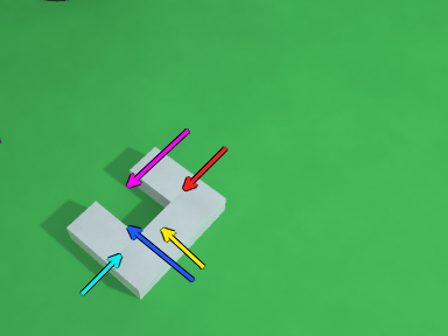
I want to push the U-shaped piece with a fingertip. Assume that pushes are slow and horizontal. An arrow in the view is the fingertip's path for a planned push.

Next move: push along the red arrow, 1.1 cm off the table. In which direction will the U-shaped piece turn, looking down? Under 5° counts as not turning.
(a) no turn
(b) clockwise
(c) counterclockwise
a
